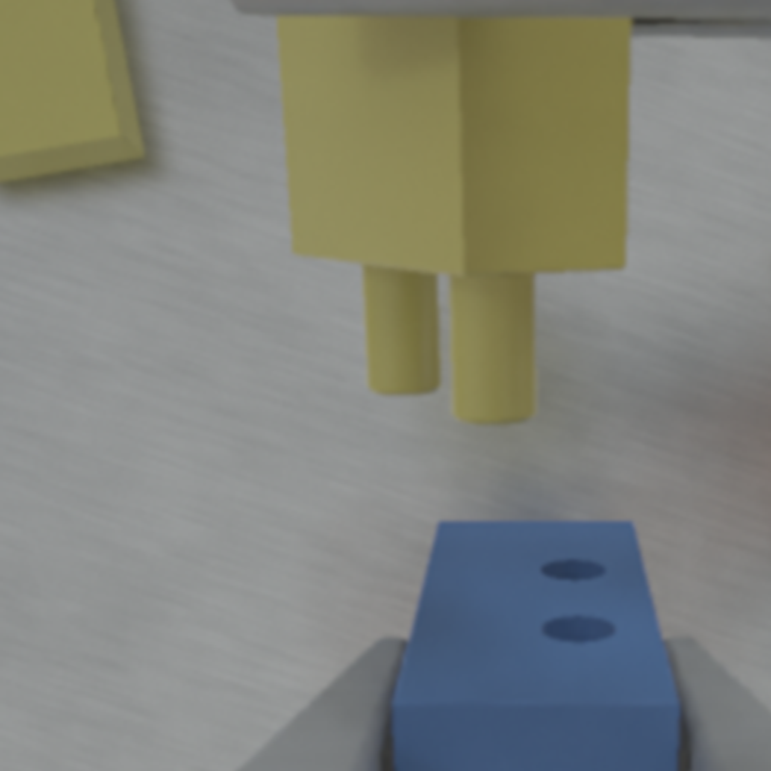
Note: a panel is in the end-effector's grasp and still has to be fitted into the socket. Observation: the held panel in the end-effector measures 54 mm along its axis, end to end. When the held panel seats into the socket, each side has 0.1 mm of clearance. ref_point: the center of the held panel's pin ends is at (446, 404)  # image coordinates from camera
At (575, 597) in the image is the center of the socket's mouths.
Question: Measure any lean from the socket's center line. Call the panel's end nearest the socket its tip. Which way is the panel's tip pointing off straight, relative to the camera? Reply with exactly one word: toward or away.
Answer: toward
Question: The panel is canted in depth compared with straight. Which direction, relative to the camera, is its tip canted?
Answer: Toward the camera
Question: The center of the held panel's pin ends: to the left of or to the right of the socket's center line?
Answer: left
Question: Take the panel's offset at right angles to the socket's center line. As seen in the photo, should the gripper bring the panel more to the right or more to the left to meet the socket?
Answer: It should bring it more to the right.
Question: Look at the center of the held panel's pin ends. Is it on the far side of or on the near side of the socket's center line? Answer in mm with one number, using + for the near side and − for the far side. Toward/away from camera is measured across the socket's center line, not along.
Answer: 11
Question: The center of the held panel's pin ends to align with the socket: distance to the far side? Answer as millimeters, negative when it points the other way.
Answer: 11
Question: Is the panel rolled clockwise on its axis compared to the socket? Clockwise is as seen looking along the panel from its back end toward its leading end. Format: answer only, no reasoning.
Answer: no
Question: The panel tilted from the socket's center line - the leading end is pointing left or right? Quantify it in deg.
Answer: 0.2° right
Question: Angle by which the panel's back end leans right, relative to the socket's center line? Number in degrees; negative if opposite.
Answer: -0.2
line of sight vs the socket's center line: 70.5°
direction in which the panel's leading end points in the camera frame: [0.01, 0.93, 0.36]
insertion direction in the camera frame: [0.00, 0.92, 0.39]
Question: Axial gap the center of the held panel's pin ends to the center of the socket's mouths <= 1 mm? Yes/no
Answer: no
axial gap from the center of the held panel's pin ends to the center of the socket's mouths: 26 mm
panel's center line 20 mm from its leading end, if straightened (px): (441, 211)
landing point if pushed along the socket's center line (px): (452, 628)
